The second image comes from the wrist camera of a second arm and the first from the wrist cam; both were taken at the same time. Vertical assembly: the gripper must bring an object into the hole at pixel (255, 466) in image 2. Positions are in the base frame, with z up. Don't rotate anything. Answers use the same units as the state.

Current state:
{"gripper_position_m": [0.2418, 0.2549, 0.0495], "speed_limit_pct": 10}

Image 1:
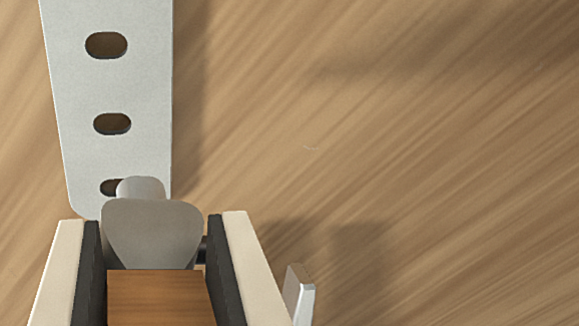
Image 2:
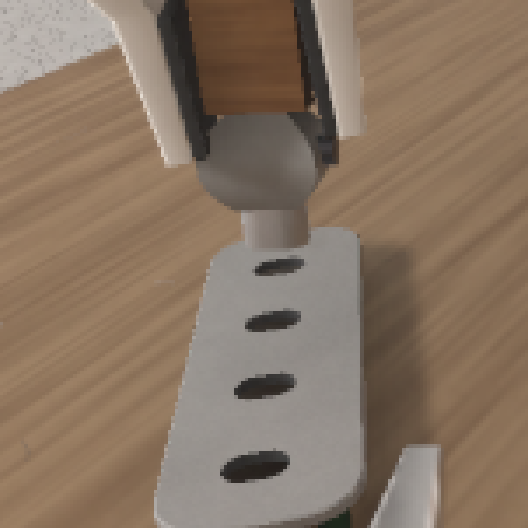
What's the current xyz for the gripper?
[0.2418, 0.2549, 0.0495]
